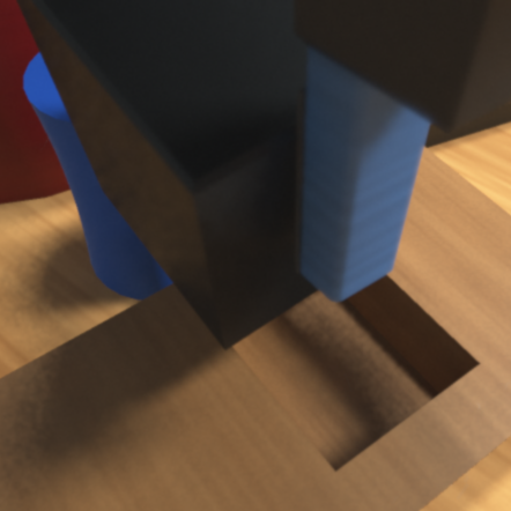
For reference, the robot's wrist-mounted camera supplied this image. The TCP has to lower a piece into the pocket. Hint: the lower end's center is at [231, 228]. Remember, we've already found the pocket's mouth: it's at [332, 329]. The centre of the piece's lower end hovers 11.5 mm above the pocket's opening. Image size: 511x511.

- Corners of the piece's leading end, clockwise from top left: [109, 195], [235, 127], [356, 262], [226, 347]
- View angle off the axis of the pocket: 35°
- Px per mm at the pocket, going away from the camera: 4.2
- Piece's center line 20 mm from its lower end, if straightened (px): [219, 127]
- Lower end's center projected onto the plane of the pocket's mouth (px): [236, 270]
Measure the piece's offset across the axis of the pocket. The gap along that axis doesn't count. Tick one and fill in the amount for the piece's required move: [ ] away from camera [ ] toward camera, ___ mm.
Toward camera, 14.8 mm
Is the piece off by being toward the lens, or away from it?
Away from the lens, 14.8 mm.
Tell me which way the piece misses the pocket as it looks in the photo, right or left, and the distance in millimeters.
Left, 19.9 millimeters
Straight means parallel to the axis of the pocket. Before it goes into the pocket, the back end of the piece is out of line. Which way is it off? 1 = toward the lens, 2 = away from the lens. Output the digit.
1
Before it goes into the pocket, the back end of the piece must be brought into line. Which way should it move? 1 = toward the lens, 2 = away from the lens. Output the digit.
2
